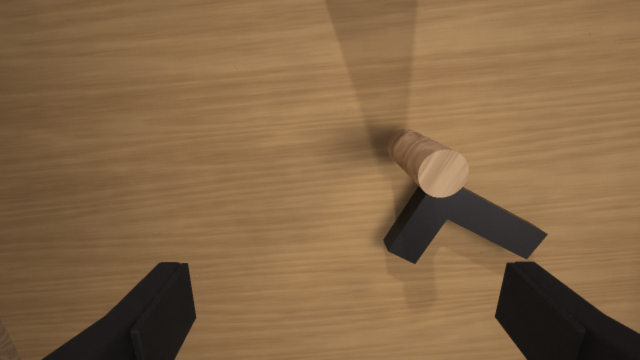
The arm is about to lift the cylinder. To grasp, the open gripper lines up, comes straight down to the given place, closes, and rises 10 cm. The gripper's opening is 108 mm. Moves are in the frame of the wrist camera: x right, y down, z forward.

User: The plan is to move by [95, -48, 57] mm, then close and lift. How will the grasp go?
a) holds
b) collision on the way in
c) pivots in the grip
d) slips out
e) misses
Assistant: b
